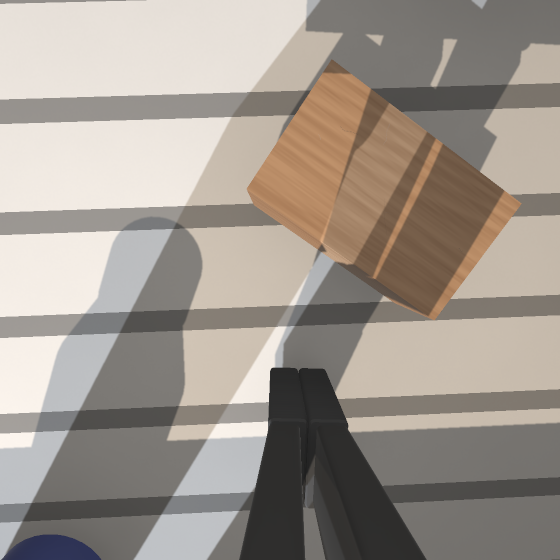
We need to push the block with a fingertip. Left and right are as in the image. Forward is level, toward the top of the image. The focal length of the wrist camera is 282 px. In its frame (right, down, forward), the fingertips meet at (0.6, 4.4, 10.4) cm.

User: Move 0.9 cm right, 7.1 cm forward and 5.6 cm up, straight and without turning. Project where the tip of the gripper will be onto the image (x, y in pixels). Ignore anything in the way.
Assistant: (394, 141)

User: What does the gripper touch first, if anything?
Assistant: Nothing
